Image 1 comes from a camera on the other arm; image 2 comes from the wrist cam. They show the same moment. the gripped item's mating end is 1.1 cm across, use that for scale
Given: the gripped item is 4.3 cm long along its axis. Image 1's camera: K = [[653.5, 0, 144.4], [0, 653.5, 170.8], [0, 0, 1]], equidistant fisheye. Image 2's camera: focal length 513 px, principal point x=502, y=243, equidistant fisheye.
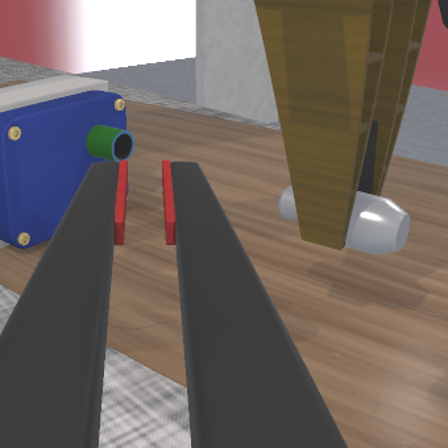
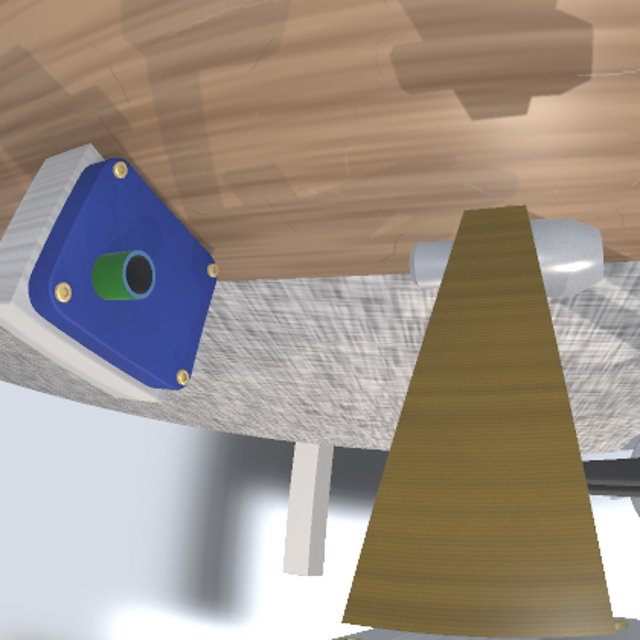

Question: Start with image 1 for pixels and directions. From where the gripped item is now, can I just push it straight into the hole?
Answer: No. Move the gripped item 5 mm up in the image and 7 mm away from the camera. Then slide it straight in.
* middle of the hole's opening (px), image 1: x=123, y=146
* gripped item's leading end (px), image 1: x=284, y=200
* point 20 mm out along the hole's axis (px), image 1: x=160, y=155
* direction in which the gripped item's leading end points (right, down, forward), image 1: [-0.73, -0.20, 0.65]
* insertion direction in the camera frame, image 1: [-0.75, -0.20, 0.63]
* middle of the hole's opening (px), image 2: x=139, y=274
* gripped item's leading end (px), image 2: x=413, y=266
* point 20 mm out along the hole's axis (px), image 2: x=188, y=270
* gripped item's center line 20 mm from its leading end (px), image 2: x=499, y=261
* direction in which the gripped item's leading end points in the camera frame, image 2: [-0.99, 0.06, 0.09]
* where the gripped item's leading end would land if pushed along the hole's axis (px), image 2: x=158, y=284
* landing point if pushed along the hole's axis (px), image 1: x=109, y=155
